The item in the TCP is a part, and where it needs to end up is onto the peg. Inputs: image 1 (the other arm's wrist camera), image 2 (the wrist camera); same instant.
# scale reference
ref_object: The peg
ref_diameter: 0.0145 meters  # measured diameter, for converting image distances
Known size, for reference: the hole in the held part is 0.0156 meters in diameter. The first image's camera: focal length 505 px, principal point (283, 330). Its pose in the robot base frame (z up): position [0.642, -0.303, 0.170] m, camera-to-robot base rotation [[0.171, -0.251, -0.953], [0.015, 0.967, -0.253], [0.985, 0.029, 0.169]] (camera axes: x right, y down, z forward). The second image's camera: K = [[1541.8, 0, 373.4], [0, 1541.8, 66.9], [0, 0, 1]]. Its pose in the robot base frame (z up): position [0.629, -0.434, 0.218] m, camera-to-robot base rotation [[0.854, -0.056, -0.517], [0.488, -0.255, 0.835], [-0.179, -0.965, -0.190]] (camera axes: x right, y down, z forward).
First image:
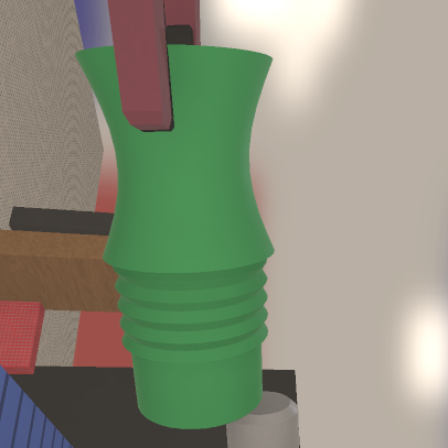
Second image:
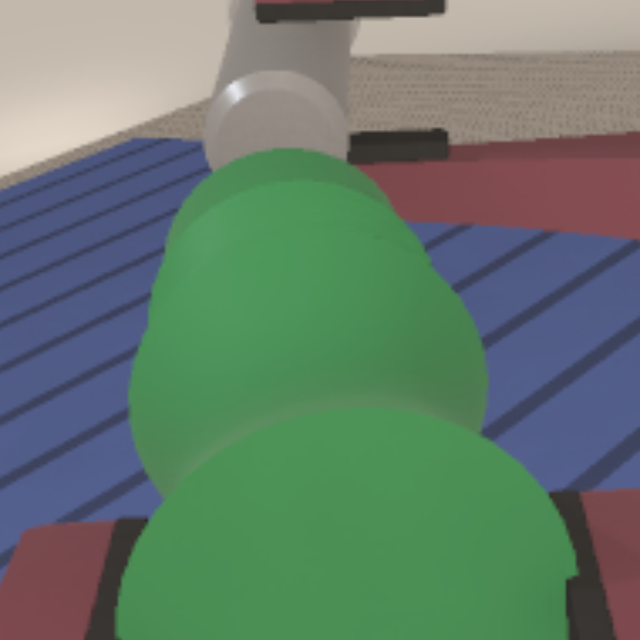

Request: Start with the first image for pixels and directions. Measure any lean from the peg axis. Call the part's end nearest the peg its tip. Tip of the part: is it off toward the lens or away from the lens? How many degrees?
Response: Away from the lens, 7°
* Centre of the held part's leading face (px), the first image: (201, 396)
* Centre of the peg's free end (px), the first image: (261, 402)
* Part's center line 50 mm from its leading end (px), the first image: (181, 120)
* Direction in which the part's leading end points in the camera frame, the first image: [0.00, 0.93, 0.37]
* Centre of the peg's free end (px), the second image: (275, 144)
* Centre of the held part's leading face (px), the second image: (285, 262)
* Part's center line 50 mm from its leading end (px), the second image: (337, 542)
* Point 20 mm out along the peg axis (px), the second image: (264, 224)
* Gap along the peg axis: 2.0 mm
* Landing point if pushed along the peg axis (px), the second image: (286, 254)
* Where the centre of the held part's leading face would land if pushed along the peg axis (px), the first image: (201, 405)

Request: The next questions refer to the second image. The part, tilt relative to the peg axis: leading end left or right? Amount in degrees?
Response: Left, 6°

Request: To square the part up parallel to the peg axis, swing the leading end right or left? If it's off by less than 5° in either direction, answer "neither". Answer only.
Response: Right

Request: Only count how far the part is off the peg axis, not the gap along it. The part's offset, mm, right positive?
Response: 2.4 mm
